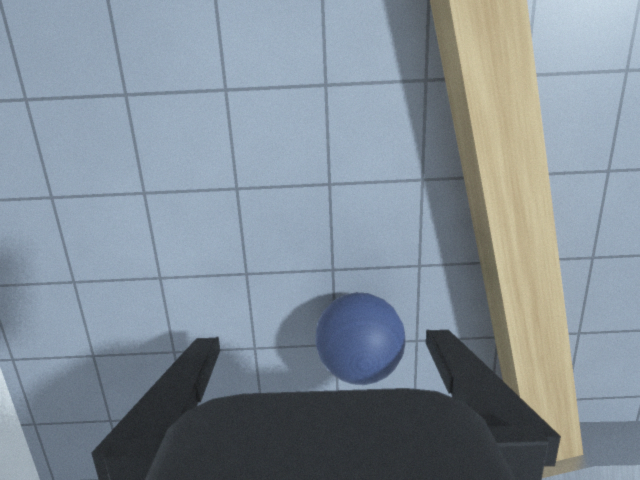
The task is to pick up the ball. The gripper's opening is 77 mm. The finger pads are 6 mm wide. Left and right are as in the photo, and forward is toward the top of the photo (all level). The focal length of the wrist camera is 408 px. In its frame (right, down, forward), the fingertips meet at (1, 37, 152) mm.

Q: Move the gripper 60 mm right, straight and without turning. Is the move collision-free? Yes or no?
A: No

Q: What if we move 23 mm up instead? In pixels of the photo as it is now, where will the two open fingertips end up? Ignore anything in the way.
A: (204, 382) and (443, 374)
